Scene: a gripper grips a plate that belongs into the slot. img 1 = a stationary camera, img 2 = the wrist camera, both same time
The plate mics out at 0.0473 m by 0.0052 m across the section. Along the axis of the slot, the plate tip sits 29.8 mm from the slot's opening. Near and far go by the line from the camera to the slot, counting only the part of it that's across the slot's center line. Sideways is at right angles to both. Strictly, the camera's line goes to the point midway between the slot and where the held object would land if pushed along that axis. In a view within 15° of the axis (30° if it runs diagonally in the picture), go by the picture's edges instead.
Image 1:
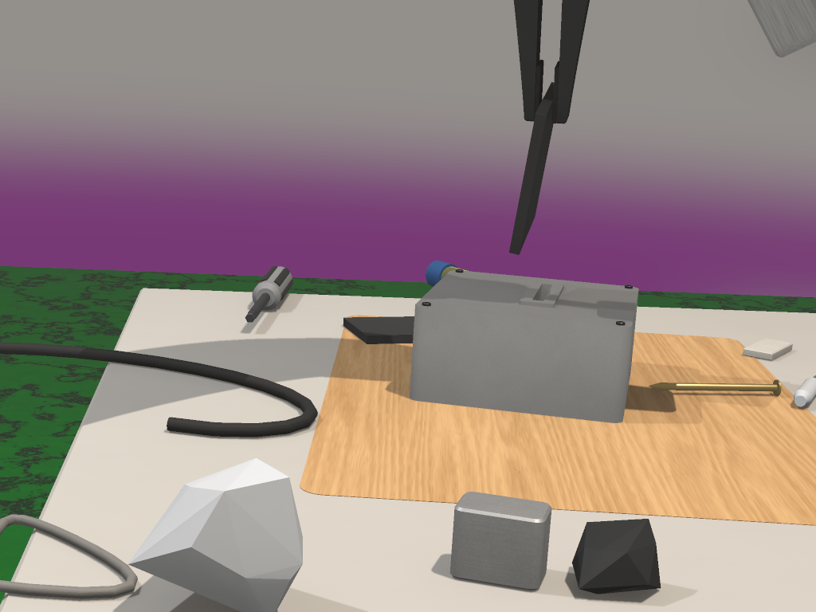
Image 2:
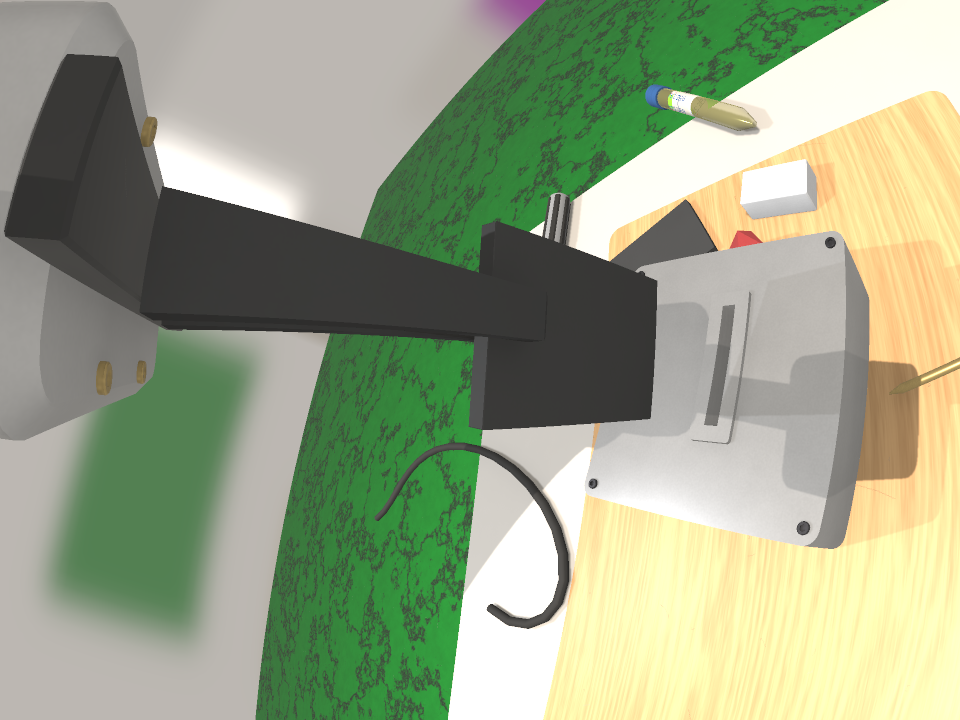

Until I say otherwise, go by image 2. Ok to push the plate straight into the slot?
Not yet. Tilt the plate's rear end 11° toward the top of the picture and 15° to the far side, pivoting on its tip. Move the plate 11.1 mm toward the top of the picture and 7.9 mm to the near side. Then guide it straight in.
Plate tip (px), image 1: (522, 234)
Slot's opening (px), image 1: (542, 291)
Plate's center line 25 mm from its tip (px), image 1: (530, 190)
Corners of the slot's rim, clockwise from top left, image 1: (542, 283), (552, 284), (543, 300), (532, 299)
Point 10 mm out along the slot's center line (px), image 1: (544, 273)
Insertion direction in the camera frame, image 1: [-0.06, 0.98, 0.20]
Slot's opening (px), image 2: (721, 363)
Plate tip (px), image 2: (649, 349)
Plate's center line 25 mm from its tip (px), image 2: (608, 342)
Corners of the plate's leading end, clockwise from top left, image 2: (644, 281), (657, 280), (650, 419), (638, 417)
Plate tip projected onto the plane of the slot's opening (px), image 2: (691, 377)
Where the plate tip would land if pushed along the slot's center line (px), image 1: (517, 291)

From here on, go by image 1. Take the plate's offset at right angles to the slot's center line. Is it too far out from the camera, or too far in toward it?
Too far in toward the camera, 4.4 mm.

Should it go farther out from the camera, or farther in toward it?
Farther out from the camera, 4.4 mm.

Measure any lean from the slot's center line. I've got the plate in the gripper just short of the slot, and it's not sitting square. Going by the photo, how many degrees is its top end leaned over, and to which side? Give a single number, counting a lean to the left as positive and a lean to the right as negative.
-6°

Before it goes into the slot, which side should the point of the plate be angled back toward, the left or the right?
It should be angled back toward the right.
